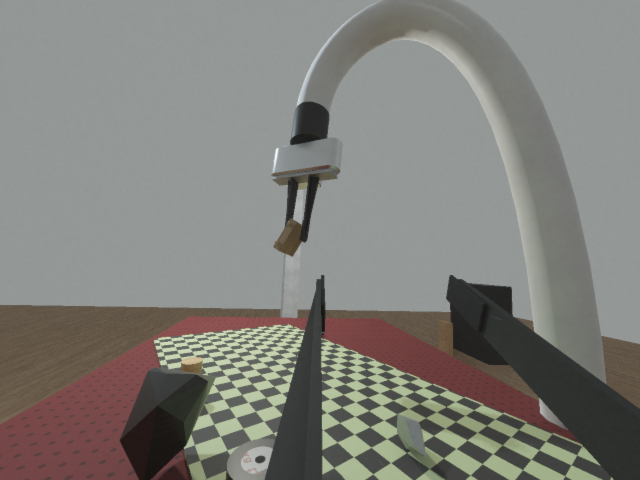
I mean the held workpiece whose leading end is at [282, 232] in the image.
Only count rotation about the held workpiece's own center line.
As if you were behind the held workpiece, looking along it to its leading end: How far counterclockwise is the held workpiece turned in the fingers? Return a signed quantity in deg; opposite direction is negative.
28
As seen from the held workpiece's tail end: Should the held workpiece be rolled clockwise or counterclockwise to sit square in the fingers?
clockwise
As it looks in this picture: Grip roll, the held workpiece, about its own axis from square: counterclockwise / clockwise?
clockwise
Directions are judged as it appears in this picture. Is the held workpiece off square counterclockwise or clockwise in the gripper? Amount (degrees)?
clockwise, 28 degrees
